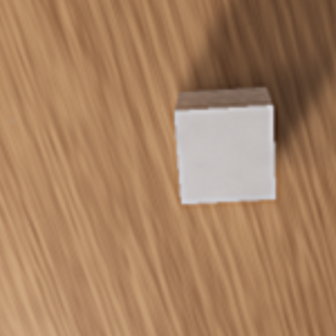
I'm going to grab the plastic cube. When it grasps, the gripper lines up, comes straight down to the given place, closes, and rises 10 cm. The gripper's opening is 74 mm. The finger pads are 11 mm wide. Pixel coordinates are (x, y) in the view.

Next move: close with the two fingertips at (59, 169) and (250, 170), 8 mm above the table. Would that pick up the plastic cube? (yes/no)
no
